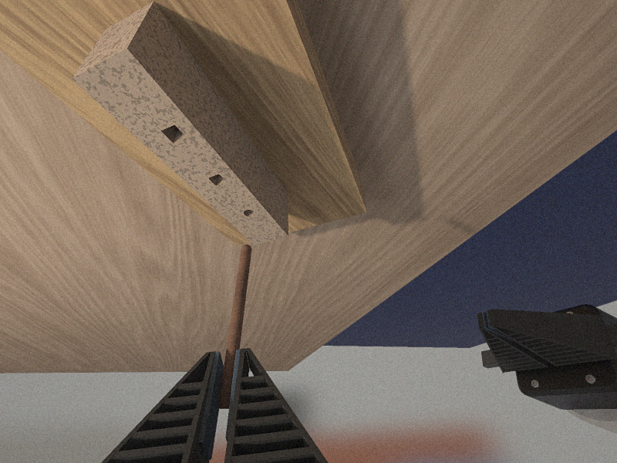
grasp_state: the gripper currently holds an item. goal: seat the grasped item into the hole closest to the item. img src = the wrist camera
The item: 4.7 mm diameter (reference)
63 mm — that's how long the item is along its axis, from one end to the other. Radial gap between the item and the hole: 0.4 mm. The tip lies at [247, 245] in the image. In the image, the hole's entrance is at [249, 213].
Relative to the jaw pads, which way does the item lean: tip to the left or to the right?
Right

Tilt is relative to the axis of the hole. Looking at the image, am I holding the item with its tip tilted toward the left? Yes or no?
No

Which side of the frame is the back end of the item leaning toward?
Left

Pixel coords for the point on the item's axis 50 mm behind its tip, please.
[230, 366]

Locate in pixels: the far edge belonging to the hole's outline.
[249, 216]

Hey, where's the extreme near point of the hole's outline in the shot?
[249, 209]

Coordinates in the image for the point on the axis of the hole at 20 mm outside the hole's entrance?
[246, 249]

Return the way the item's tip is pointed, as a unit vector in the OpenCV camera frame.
[0.00, -0.83, 0.55]

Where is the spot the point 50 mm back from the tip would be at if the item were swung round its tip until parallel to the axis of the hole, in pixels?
[238, 366]

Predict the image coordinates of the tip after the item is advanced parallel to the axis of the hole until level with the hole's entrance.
[249, 212]

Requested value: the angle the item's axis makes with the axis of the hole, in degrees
3°
